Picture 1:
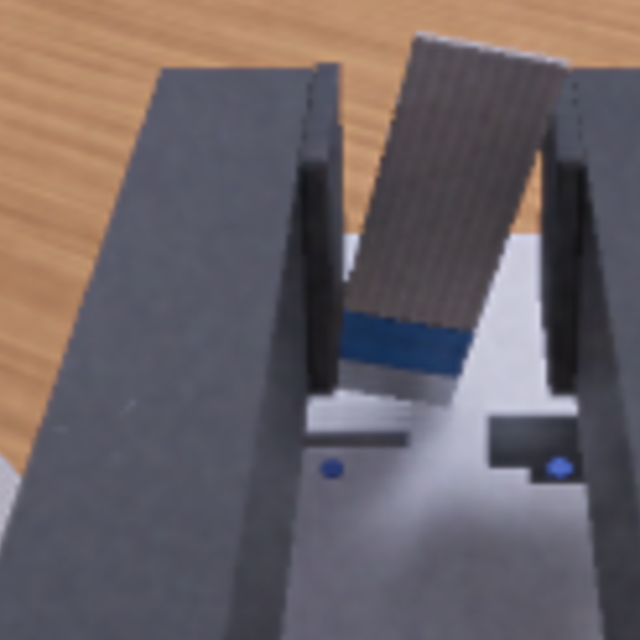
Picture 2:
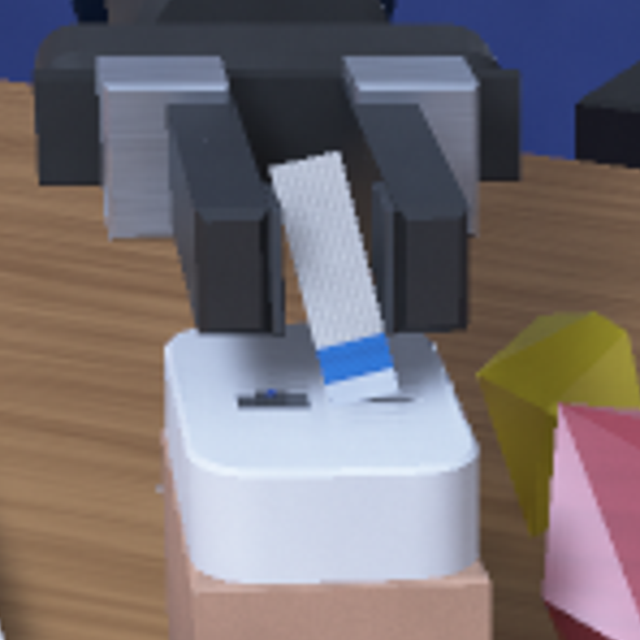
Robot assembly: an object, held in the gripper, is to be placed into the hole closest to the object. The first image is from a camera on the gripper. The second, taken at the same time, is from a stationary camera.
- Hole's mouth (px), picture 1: (335, 439)
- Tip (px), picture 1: (385, 393)
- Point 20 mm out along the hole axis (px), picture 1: (328, 244)
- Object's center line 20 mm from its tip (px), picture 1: (434, 236)
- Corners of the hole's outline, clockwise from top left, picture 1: (264, 433), (407, 433), (406, 446), (262, 446)
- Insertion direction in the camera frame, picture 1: [0.00, 0.90, 0.43]
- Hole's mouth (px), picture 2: (387, 399)
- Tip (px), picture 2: (365, 399)
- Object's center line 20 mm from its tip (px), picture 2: (335, 281)
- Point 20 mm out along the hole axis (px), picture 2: (386, 283)
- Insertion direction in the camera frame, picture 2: [-0.05, 0.86, 0.50]
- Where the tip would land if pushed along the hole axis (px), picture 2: (365, 408)
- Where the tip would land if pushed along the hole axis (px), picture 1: (385, 407)
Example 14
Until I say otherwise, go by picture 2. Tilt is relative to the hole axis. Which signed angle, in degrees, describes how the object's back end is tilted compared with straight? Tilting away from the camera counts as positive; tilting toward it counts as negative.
+11°
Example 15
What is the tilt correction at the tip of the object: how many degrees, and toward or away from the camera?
11° away from the camera
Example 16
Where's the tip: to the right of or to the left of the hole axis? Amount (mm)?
Left, 3.7 mm
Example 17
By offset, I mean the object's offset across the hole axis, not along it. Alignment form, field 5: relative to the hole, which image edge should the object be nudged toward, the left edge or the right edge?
Right edge
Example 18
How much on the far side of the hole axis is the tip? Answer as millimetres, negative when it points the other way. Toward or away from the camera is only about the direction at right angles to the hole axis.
-4.8
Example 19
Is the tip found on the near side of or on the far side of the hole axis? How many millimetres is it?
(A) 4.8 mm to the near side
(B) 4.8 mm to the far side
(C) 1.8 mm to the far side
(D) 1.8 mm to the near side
A
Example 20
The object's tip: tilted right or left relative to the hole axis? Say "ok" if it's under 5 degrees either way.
Right
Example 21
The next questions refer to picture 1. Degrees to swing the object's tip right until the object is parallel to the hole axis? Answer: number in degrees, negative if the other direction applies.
+12
